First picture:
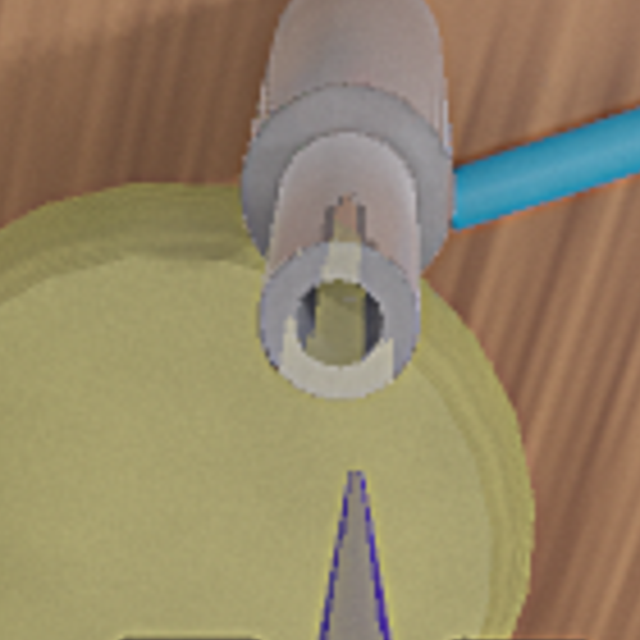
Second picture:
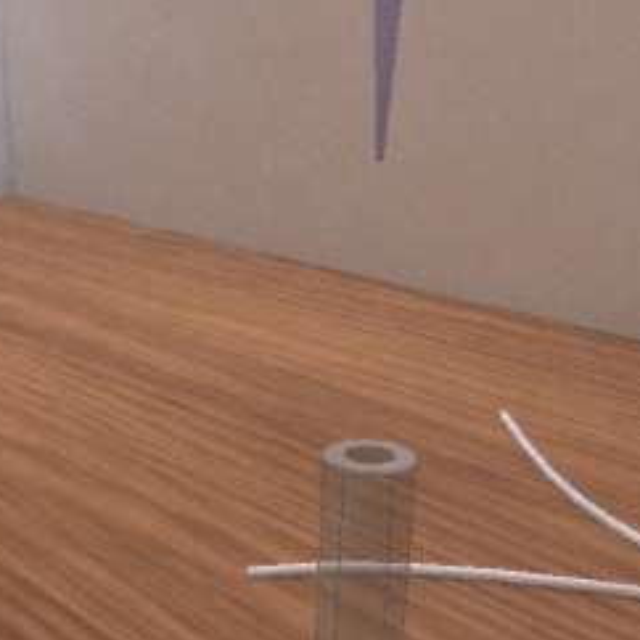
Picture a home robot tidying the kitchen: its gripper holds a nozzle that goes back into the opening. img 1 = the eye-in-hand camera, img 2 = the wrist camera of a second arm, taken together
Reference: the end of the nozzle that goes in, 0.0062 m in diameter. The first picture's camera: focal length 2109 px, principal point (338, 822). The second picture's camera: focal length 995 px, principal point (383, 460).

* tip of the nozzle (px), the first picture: (355, 477)
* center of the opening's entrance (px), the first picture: (338, 323)
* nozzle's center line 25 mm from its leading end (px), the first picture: (354, 621)
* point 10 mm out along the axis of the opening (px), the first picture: (336, 359)
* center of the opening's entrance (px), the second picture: (370, 454)
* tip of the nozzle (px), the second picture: (379, 160)
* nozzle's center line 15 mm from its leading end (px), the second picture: (385, 49)
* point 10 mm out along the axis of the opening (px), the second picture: (373, 394)
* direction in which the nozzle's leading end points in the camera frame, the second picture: [-0.06, 0.94, 0.33]
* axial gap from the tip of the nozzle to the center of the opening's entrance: 44.5 mm
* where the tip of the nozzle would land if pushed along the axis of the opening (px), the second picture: (363, 447)
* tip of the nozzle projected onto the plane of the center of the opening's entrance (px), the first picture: (363, 296)
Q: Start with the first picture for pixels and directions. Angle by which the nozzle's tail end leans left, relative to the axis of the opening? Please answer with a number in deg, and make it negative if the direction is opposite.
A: -1
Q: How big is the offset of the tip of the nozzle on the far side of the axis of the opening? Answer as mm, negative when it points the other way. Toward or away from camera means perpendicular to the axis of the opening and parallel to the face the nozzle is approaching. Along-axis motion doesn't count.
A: -2.7
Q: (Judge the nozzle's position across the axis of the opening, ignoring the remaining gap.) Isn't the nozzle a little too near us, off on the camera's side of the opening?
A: Yes
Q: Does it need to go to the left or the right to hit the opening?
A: left
